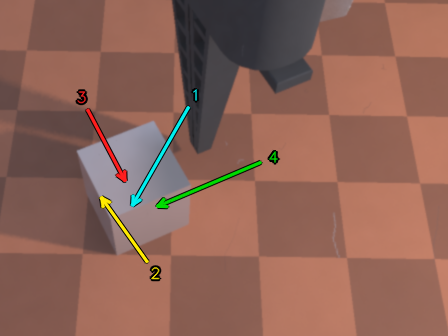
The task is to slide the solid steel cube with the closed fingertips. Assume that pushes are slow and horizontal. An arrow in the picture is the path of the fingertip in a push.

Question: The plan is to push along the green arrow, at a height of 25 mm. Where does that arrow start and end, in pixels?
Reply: From [260, 162] to [158, 206]

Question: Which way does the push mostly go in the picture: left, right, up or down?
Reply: left

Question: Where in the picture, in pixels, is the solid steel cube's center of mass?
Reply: [135, 189]

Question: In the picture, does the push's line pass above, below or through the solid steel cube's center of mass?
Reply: Below it

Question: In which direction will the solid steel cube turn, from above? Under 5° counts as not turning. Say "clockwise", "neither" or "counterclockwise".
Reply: clockwise
